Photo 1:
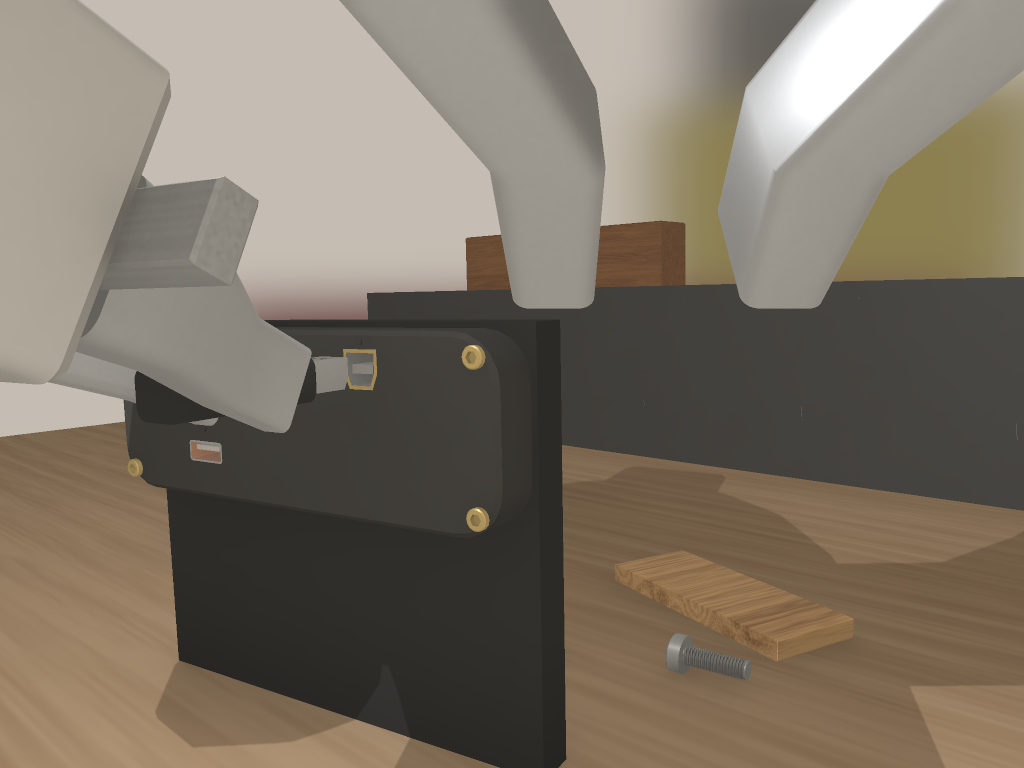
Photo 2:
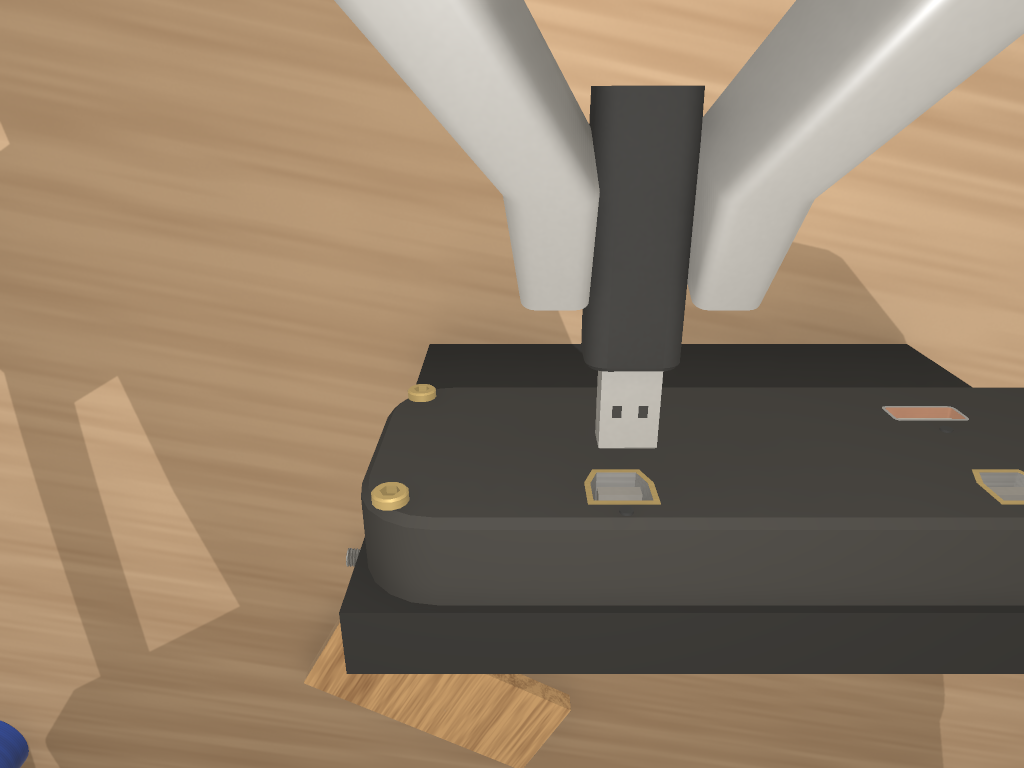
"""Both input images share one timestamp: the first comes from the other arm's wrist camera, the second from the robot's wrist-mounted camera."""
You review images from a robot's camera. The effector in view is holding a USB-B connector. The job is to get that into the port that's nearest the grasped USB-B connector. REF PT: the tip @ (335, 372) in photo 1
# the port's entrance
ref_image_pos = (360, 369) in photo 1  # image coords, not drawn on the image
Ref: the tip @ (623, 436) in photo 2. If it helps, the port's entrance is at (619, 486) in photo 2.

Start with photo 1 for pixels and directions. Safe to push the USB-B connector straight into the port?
Yes. It's lined up and straight, so push it straight in.
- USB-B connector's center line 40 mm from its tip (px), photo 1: (184, 392)
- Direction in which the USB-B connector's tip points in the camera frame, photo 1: [0.52, -0.11, 0.85]
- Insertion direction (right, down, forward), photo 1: [0.52, -0.11, 0.85]
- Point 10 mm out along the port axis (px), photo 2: (623, 425)
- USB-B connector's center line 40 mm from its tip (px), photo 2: (642, 139)
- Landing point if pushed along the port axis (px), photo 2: (620, 486)
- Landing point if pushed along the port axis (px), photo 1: (360, 369)

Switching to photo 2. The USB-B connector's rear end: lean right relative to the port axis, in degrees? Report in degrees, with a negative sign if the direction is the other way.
0

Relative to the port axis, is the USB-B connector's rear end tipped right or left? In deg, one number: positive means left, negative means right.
0
